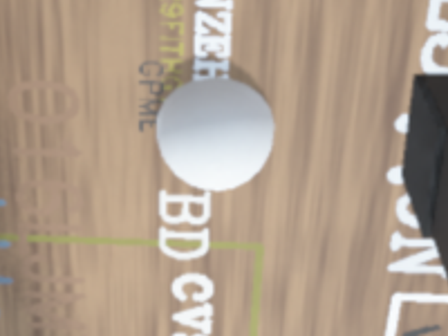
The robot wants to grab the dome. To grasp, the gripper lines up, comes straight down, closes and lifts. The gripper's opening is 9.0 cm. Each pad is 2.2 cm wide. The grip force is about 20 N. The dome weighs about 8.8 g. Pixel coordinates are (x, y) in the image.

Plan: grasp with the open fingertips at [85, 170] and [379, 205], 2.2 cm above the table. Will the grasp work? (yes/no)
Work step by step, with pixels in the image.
Way in: clear.
Between the pads: nothing. They close 0.2 cm short of it.
Answer: no
